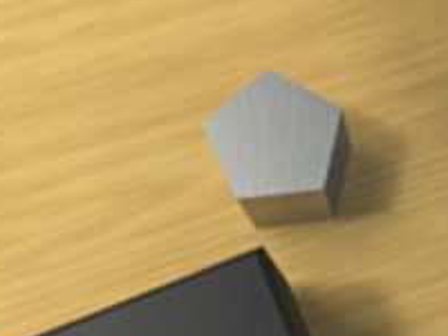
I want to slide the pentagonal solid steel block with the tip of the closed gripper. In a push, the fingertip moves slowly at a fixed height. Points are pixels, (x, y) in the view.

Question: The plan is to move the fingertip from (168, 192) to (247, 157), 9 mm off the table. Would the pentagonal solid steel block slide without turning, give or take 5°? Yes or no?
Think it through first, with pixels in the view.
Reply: In the view, it goes mostly right.
The center of mass is at (282, 155). Projected to the push's height, it's at (286, 164).
The push's line passes above the center of mass.
Pushing right, above the center of mass, turns it clockwise.
Answer: No
